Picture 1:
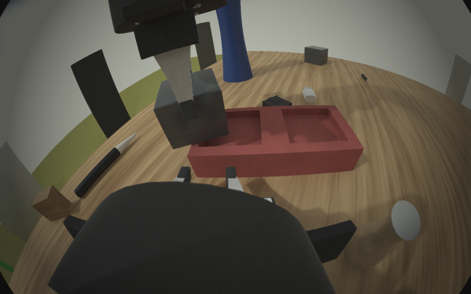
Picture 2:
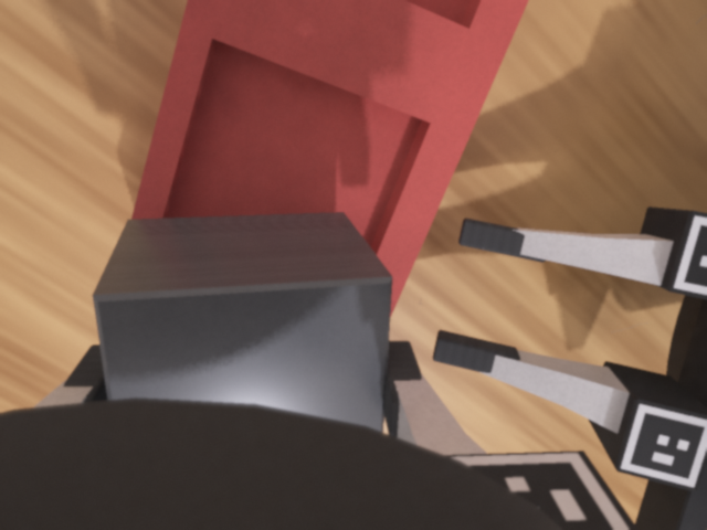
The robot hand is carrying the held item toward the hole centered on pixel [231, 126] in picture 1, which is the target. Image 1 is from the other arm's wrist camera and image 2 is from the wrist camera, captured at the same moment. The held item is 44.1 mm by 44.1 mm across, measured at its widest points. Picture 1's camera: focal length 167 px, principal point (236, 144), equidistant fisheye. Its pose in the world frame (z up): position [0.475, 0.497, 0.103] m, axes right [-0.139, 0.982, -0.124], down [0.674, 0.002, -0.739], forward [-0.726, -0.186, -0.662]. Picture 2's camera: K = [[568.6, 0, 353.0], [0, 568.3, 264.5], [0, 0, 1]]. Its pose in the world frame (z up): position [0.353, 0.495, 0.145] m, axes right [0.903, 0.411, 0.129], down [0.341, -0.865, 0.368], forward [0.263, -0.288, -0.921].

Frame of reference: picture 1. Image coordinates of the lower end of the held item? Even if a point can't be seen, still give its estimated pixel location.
(198, 124)
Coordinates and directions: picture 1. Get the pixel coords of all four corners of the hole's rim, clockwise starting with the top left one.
(209, 113), (259, 109), (261, 144), (197, 147)
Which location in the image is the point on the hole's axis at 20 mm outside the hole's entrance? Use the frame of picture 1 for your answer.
(227, 104)
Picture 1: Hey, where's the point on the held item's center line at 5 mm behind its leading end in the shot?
(196, 120)
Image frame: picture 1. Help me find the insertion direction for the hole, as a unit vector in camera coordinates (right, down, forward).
[0.12, 0.74, 0.66]
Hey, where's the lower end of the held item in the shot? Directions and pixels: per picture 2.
(244, 309)
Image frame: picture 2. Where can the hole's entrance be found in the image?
(289, 190)
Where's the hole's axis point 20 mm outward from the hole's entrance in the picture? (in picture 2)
(292, 217)
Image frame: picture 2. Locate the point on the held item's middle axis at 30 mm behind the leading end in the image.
(252, 383)
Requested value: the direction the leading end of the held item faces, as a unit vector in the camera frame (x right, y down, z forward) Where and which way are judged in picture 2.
[-0.22, -0.36, 0.91]
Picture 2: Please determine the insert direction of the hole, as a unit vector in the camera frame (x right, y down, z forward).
[-0.13, -0.37, 0.92]
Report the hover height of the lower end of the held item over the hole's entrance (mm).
3 mm
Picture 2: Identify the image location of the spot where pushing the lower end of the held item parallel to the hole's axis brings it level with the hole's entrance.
(244, 304)
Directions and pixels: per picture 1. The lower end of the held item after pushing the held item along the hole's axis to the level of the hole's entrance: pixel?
(199, 127)
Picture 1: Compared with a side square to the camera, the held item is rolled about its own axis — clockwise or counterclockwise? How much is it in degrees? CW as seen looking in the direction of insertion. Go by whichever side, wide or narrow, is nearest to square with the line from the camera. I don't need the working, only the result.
clockwise, 6°
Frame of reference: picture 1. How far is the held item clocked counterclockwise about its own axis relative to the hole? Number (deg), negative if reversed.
+19
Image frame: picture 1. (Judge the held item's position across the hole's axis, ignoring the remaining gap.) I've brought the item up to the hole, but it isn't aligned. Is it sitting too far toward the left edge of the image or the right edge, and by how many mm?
The left edge, 27 mm
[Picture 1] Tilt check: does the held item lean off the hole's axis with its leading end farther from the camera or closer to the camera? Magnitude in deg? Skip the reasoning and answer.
farther, 6°
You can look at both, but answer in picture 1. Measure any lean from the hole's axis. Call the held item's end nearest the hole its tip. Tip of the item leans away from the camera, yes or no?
Yes
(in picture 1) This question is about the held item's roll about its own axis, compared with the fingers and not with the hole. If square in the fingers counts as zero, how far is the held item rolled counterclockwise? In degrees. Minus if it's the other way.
0
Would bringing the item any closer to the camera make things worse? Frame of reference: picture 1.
No
